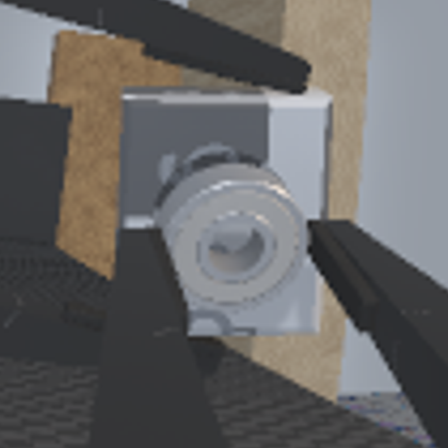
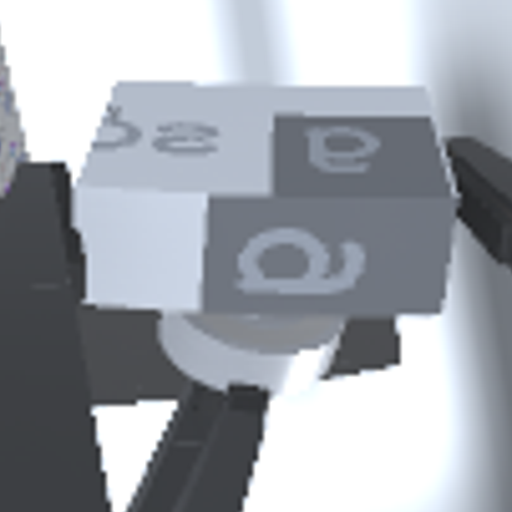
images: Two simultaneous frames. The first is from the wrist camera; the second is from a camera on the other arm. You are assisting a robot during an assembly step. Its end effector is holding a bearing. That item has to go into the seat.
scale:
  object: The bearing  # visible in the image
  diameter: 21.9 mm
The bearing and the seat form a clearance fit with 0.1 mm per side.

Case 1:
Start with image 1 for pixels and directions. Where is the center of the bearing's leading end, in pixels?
(226, 229)

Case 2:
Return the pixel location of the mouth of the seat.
(222, 218)

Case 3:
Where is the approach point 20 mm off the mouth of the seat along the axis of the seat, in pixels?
(235, 251)

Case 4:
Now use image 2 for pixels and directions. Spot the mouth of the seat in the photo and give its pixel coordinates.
(264, 252)

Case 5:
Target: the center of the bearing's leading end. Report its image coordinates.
(260, 298)

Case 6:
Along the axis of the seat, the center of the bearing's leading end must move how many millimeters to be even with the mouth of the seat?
6.8 mm

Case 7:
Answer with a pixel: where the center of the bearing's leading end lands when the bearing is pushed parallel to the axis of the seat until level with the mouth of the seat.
(264, 252)

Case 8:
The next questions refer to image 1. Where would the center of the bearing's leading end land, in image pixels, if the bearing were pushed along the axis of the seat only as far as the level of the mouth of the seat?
(222, 218)

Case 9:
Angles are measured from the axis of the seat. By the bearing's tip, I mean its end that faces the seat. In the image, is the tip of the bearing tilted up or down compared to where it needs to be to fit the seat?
up

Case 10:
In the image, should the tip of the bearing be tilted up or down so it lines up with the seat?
down

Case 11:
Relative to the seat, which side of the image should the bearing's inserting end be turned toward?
Right

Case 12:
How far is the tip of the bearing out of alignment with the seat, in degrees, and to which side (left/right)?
6 degrees, left

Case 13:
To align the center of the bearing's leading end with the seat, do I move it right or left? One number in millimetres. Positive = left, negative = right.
0.0
